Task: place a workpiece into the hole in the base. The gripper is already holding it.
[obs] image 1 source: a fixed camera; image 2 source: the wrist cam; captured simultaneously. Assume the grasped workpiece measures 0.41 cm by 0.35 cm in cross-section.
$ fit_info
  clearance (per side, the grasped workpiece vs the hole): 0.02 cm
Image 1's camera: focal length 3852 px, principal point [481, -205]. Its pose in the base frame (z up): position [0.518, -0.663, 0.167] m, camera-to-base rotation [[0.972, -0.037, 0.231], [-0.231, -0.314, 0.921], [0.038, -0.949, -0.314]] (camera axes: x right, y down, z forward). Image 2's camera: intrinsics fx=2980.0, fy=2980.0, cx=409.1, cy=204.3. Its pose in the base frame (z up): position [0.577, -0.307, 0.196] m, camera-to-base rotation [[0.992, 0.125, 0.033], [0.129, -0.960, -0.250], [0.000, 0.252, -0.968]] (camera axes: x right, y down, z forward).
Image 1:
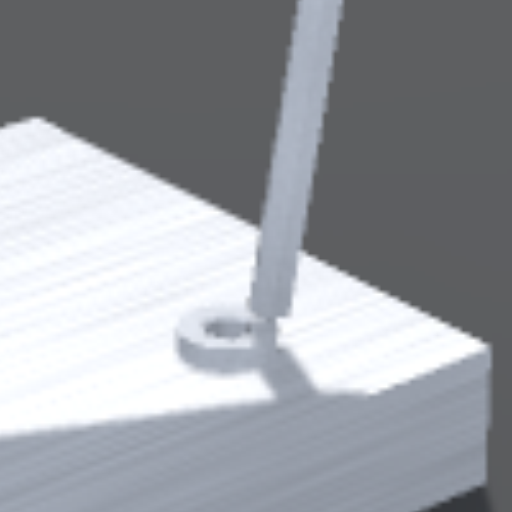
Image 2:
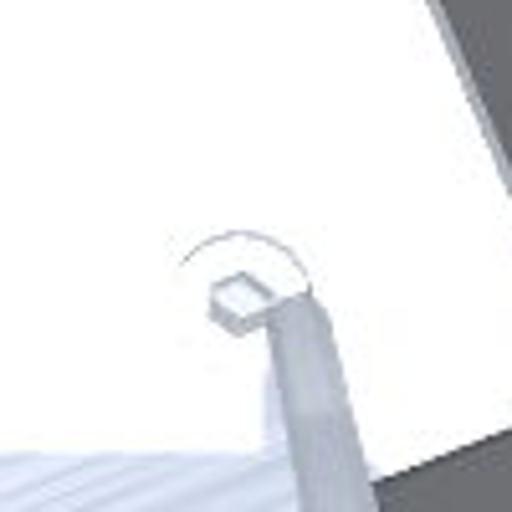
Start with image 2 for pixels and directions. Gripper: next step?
Swing the workpiece's rear end 7° left and 3° to the near side, pivoting on its tip. Twist it 8° counterclockwise, as seen from its rear end. Move the workpiece 3.6 mm left. Then push it straight in.
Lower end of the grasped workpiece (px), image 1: [268, 310]
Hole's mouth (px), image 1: [227, 326]
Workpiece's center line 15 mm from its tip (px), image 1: [294, 157]
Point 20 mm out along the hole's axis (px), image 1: [231, 116]
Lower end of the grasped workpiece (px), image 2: [297, 319]
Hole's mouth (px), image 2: [240, 306]
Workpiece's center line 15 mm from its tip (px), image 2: [317, 409]
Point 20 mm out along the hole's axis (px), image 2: [221, 407]
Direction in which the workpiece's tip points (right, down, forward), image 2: [-0.11, -0.31, 0.94]
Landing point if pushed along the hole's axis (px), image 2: [298, 313]
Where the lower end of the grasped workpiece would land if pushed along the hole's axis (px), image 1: [268, 323]
